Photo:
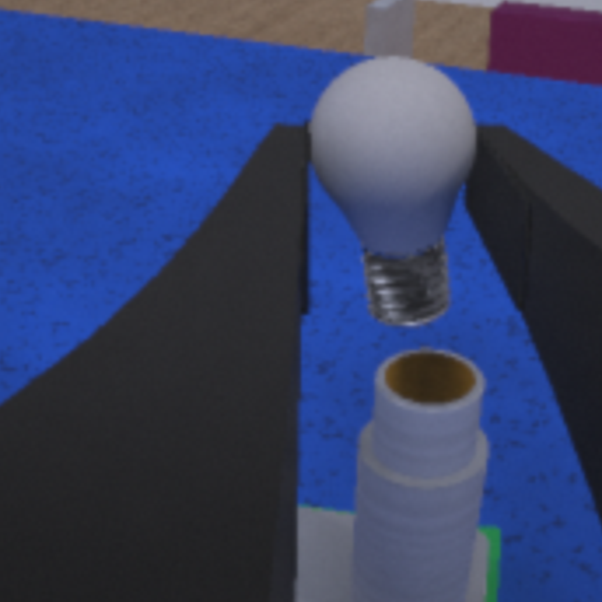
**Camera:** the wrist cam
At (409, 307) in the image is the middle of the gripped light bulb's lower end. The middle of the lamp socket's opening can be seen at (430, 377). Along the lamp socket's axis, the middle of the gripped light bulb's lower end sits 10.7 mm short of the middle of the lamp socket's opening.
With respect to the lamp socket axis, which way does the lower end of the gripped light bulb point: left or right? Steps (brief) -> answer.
Lower end at (409, 307)
30 mm back along its center line: (388, 110)
If it were straight, that would be at (421, 109)
The difference has a component of 32.8 px left
At about 7.66 px/mm, that's 32.8 / 7.66 = 4.3 mm
Its back end leans asin(4.3 / 30) = 8° that way, so its lower end points right
Answer: Right

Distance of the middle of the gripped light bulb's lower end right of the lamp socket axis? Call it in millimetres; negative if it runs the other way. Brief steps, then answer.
Lower end at (409, 307), lamp socket at (430, 377)
Gap along the axis ≈ 10.7 mm
Pushed straight in, it lands at (405, 368)
Its miss has a component of 25.2 px left
Scale that way ≈ 6.81 px/mm
Offset = 25.2 / 6.81 = 3.7 mm
Answer: -3.7

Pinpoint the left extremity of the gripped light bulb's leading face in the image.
(369, 309)

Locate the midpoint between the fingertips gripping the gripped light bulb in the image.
(388, 164)

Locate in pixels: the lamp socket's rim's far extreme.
(431, 352)
